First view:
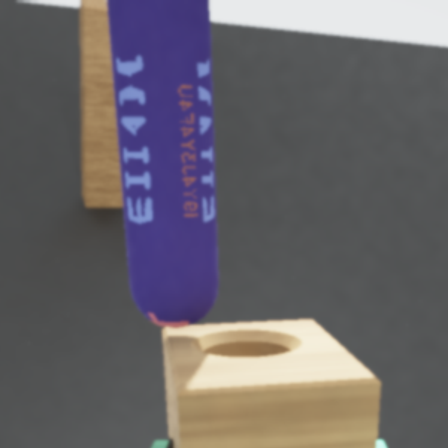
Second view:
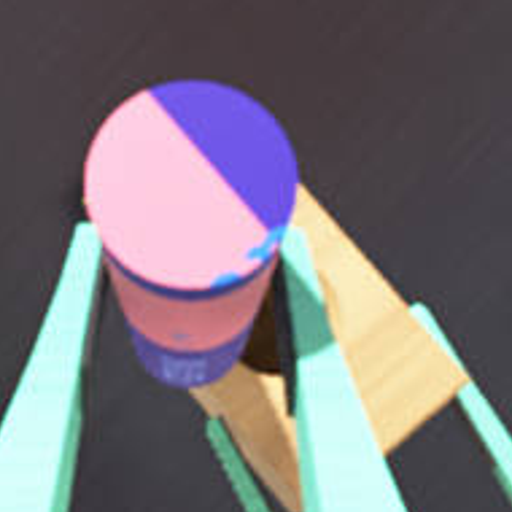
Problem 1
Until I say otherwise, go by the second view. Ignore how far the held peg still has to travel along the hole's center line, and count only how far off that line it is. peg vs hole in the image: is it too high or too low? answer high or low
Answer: low

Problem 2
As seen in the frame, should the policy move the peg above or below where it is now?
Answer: Above

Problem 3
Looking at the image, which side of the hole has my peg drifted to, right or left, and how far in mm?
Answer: Left, 13 mm

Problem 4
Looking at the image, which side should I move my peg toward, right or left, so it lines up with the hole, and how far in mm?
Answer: Right, 13 mm
